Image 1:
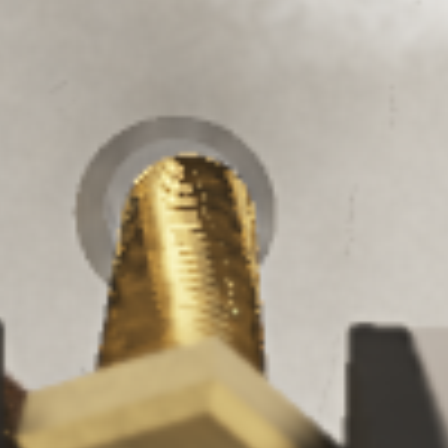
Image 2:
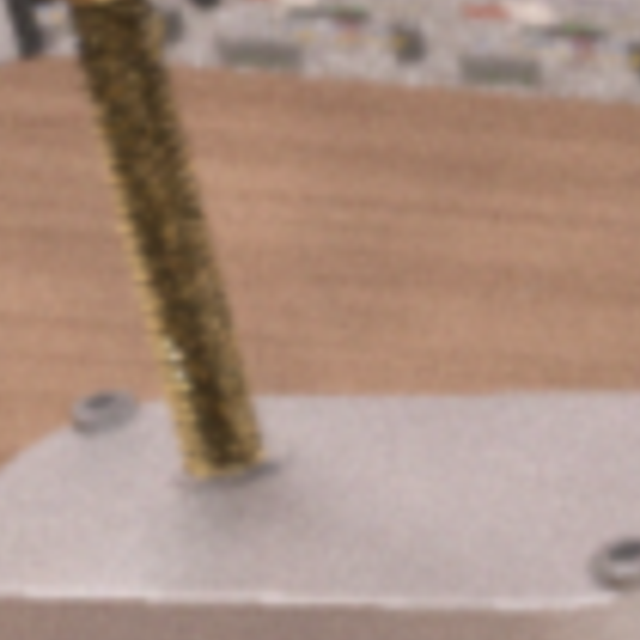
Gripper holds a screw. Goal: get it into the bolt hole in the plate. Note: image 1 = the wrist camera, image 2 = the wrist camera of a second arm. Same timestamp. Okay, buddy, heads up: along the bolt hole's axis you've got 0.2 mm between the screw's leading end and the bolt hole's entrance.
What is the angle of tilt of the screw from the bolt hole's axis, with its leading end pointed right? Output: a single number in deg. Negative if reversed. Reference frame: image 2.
0
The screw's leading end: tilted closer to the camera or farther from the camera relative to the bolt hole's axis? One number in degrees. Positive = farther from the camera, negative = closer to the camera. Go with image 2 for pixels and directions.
-1
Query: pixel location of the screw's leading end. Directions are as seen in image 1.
(188,215)
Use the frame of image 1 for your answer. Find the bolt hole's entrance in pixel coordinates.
(175,215)
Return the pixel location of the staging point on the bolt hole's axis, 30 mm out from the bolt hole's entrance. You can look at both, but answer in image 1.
(168,371)
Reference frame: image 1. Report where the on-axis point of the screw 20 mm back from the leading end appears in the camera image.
(184,315)
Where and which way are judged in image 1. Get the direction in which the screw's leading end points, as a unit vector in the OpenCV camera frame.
[0.01, -0.28, 0.96]
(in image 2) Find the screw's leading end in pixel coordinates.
(225,462)
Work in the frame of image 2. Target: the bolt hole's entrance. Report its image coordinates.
(234,461)
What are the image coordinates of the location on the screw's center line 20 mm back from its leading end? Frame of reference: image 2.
(172,254)
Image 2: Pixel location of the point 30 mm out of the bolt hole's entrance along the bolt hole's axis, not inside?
(151,148)
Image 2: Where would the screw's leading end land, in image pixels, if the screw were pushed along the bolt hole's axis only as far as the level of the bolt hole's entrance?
(226,464)
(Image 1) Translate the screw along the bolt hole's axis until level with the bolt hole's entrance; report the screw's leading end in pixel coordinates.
(188,214)
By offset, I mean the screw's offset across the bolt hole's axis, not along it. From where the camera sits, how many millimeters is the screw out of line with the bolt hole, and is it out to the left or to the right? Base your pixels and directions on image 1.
1 mm, to the right
